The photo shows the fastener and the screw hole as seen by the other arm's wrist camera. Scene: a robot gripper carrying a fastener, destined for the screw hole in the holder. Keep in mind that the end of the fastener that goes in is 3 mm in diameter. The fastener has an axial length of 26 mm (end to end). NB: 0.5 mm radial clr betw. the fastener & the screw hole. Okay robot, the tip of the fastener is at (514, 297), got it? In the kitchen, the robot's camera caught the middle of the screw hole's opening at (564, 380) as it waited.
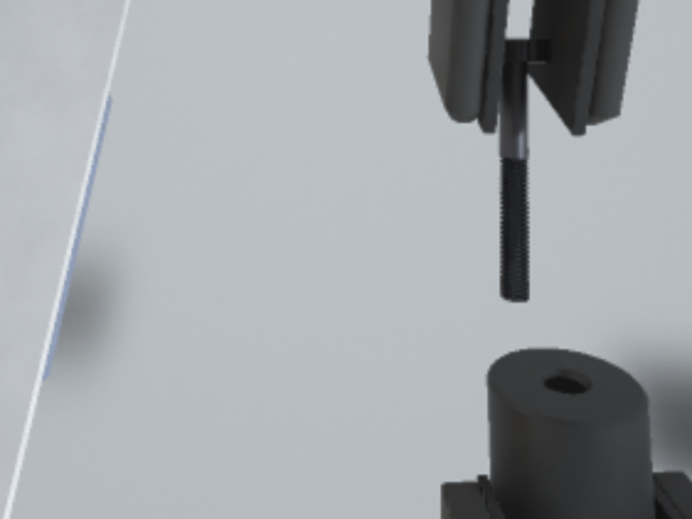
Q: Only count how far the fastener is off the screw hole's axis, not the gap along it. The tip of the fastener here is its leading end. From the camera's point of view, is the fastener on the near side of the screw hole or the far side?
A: The near side.
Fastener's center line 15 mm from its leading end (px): (513, 146)
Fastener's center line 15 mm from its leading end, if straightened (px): (508, 146)
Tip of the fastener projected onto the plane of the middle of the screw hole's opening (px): (518, 393)
